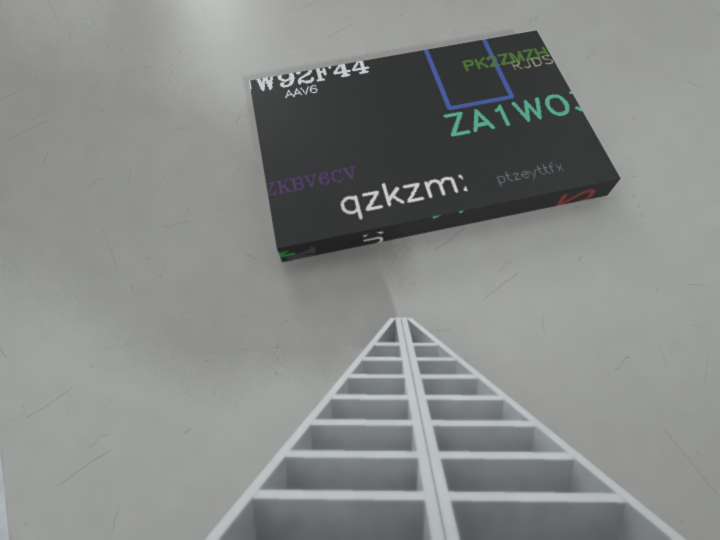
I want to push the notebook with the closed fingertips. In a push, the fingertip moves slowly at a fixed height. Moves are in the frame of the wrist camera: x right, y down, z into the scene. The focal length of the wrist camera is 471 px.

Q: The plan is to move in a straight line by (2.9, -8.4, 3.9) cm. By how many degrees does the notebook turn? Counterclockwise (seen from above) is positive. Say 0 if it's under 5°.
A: 20

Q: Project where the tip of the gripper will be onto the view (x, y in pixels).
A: (461, 123)

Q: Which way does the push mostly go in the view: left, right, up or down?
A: up
